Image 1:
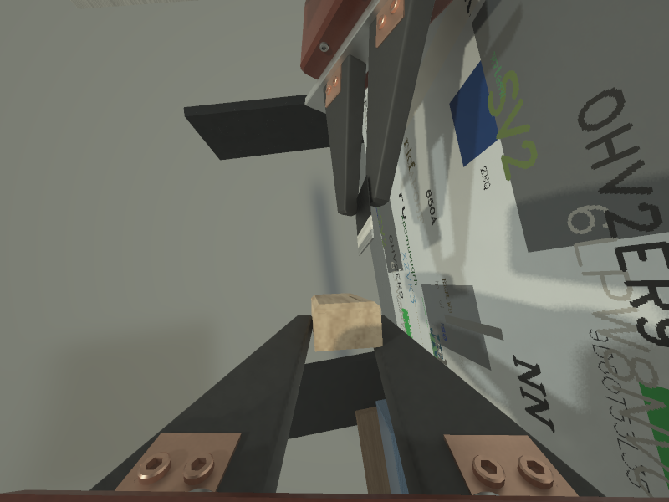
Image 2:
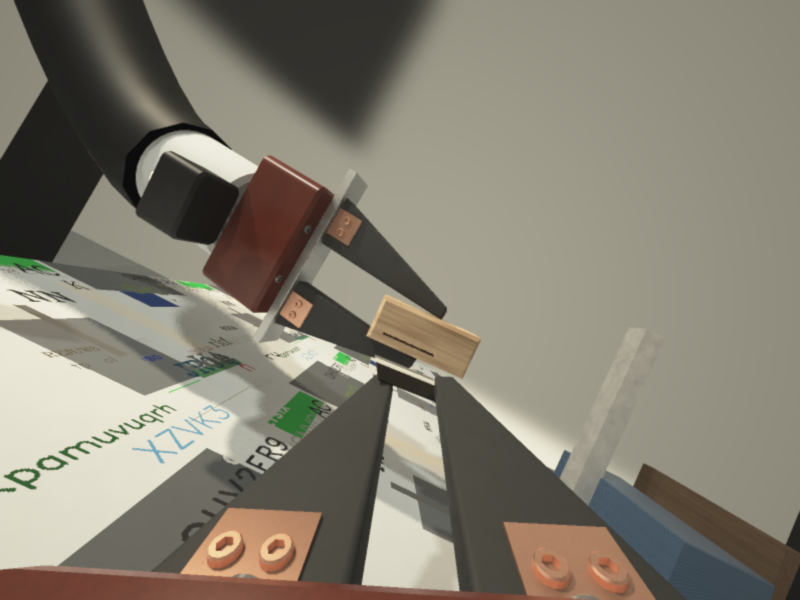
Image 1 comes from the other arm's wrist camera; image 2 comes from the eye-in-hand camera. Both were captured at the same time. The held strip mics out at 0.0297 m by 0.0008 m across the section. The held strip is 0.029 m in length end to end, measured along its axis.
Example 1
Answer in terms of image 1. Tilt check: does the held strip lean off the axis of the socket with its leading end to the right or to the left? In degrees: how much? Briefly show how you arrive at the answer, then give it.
Leading end at (365, 248)
20 mm back along its center line: (361, 207)
If it were straight, that would be at (363, 205)
The difference has a component of 1.4 px to the left
At about 2.12 px/mm, that's 1.4 / 2.12 = 0.7 mm
Its rear end leans asin(0.7 / 20) = 2° that way, so its leading end points to the right
So: Right, 2°
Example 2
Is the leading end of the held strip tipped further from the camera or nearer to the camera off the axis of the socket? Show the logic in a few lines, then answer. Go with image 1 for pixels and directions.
If it were straight, the held strip would be seen about 96° from end-on
It's seen about 104° from end-on
Its rear end leans 104 - 96 = 8° further from the camera, so its leading end points nearer to the camera
So: Nearer
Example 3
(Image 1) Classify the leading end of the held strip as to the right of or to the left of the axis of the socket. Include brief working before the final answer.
Leading end at (365, 248), socket at (354, 297)
Gap along the axis ≈ 22.3 mm
Pushed straight in, it lands at (367, 296)
Its miss has a component of 13.9 px to the right
Scale that way ≈ 2.22 px/mm
Offset = 13.9 / 2.22 = 6.3 mm
So: Right
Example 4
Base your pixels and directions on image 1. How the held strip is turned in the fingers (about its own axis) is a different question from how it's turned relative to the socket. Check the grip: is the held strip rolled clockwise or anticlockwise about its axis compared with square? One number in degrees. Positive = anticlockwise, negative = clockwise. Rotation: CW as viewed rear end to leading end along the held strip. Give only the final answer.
-24
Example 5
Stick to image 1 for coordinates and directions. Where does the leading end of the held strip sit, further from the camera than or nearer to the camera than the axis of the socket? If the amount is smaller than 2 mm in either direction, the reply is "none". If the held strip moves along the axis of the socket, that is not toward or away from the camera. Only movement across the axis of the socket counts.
none
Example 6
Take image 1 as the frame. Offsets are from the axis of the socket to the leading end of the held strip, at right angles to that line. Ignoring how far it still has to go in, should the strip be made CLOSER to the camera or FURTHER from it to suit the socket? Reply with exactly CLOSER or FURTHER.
CLOSER
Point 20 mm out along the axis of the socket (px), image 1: (352, 253)
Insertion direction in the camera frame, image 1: [0.04, 0.99, -0.10]
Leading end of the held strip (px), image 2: (403, 367)
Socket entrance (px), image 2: (408, 344)
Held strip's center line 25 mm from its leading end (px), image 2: (412, 389)
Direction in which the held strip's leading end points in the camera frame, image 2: [-0.12, -0.12, 0.99]
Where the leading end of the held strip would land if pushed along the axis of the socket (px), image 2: (403, 355)
